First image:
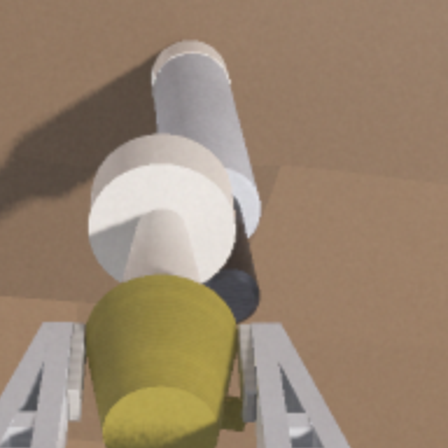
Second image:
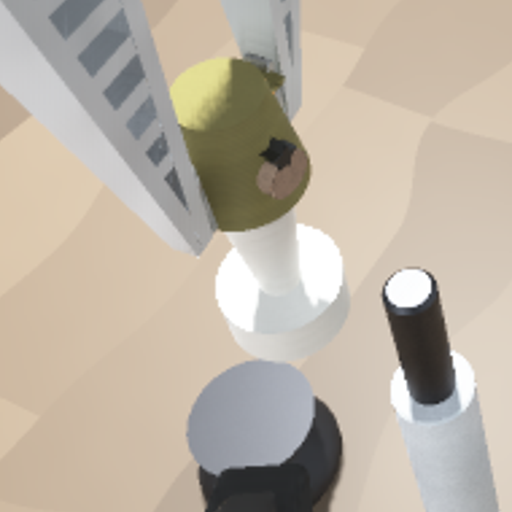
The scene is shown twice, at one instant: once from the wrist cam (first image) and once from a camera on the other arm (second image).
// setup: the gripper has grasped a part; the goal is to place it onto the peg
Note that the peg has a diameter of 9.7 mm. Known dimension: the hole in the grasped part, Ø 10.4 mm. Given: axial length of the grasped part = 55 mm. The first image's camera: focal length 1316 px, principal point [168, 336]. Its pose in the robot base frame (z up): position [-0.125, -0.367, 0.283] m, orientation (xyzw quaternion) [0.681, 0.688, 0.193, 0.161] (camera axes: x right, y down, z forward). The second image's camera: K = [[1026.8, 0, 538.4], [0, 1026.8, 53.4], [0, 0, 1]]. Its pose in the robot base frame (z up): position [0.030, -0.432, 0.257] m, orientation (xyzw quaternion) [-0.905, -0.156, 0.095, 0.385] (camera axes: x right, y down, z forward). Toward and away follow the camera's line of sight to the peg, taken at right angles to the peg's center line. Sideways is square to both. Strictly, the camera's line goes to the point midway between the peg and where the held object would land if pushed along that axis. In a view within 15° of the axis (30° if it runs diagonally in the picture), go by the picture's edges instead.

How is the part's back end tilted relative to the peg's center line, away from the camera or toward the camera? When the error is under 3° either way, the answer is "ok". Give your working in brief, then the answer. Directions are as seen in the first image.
If it were straight, the part would be seen about 23° from end-on
It's seen about 27° from end-on
Its back end leans 27 - 23 = 4° away from the camera, so its leading end points toward the camera
=> away
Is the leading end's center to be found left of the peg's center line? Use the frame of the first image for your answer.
yes
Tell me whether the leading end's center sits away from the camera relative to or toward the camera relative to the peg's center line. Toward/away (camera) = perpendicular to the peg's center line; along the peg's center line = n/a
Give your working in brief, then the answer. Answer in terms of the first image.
The first image: leading end at [162, 198], peg at [229, 300]
The second image: leading end at [290, 307], peg at [408, 288]
Let g be the gap along the axis, d the offset away from the first image's camera, and s the offset to the right in the first image
s ≈ -7.7 mm
In the first image it looks -16.2 mm out along the axis: 0.47 g + 0.88 d + 0.04 s = -16.2
In the second image it looks 2.2 mm out along the axis: 0.58 g - 0.39 d + 0.72 s = 2.2
Solving: g = 0.9 mm, d = -18.5 mm
=> toward
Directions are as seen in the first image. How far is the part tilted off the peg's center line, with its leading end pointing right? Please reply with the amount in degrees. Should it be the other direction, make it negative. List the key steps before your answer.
Leading end at [162, 198]
50 mm back along its center line: [160, 404]
If it were straight, that would be at [179, 376]
The difference has a component of 22.5 px left
At about 9.01 px/mm, that's 22.5 / 9.01 = 2.5 mm
Its back end leans asin(2.5 / 50) = 3° that way, so its leading end points right
=> 3
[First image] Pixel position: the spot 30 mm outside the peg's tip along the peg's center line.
[247, 406]
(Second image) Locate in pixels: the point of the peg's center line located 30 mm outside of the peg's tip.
[381, 175]
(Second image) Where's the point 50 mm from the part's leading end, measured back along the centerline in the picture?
[225, 119]
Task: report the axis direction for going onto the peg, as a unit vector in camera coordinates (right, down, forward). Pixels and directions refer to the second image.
[0.05, 0.73, 0.69]
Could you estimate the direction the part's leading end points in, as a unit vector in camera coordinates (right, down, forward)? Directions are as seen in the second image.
[0.00, 0.68, 0.73]
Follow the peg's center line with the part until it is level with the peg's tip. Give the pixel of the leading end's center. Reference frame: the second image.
[291, 310]
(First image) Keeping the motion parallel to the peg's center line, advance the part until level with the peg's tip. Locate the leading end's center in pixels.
[161, 195]
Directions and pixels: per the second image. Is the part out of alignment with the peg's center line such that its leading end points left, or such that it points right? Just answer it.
left
